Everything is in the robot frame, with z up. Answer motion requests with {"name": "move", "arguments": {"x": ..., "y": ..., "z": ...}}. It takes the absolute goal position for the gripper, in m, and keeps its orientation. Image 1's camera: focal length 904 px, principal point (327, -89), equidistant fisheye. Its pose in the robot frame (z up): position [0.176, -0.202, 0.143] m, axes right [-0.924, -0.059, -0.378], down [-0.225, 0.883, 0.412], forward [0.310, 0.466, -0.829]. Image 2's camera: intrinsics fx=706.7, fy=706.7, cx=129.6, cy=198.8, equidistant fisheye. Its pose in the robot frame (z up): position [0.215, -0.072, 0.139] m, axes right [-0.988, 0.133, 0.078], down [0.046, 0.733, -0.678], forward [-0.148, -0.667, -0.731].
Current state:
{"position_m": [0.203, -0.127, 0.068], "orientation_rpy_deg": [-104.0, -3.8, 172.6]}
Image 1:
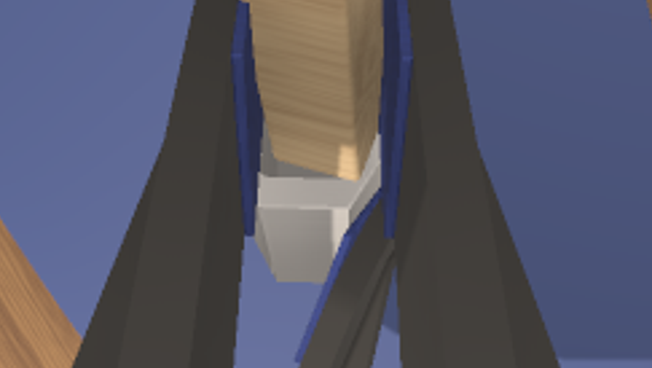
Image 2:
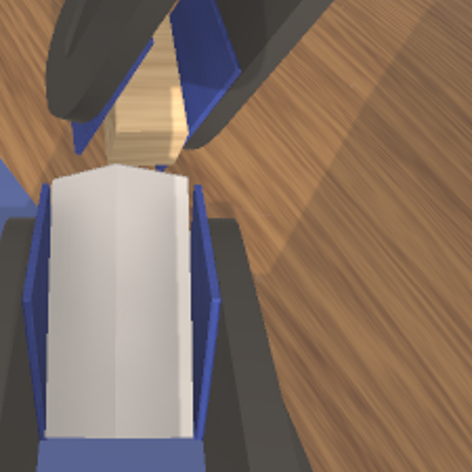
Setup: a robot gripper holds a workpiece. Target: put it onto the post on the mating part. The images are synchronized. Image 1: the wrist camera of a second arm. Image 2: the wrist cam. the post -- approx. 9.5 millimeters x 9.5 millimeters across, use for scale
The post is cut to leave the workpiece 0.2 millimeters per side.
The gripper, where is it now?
[0.203, -0.127, 0.068]

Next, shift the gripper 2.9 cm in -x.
{"name": "move", "arguments": {"x": 0.174, "y": -0.127, "z": 0.068}}

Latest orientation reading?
[-104.0, -3.8, 172.6]

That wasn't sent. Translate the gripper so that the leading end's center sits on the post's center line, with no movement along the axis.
{"name": "move", "arguments": {"x": 0.199, "y": -0.127, "z": 0.069}}
